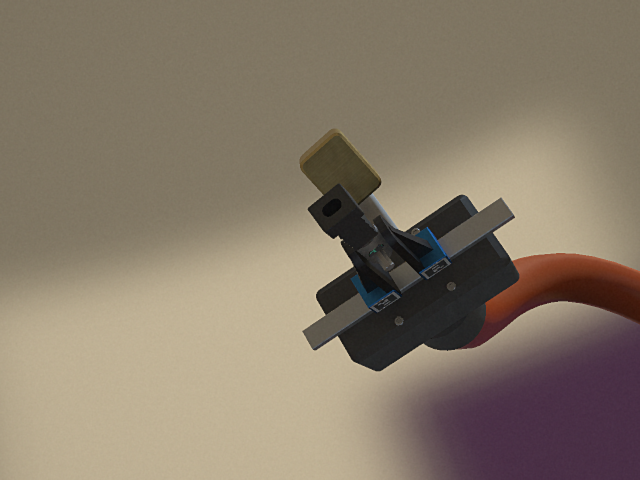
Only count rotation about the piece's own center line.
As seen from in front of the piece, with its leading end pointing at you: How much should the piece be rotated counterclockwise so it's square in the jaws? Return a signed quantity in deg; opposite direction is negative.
-5
